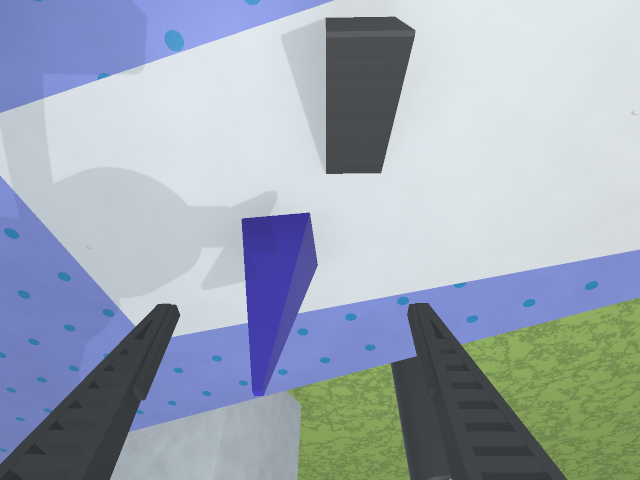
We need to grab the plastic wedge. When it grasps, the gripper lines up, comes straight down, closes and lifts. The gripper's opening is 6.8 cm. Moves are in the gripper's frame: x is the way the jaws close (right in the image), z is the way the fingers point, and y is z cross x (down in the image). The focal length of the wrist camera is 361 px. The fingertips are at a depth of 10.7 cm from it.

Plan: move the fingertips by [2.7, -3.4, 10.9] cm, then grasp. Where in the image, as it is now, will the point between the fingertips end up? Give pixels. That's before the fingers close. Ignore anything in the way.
[360, 90]

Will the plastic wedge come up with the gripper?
Yes
